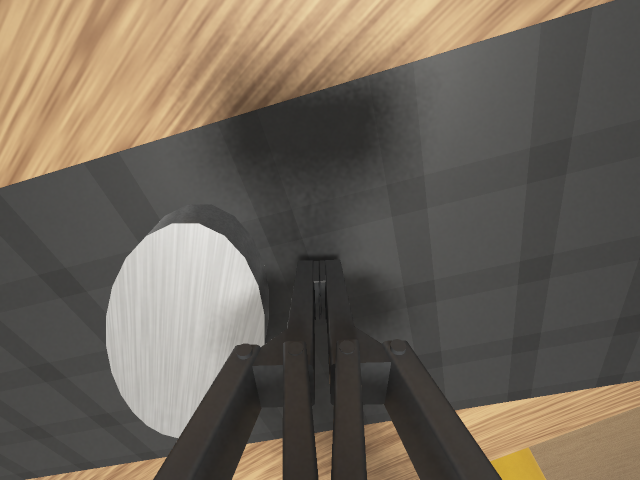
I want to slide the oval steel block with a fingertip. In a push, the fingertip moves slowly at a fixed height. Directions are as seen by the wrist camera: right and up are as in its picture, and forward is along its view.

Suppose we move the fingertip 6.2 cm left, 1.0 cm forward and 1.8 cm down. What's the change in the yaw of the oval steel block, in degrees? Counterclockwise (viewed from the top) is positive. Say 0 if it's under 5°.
15
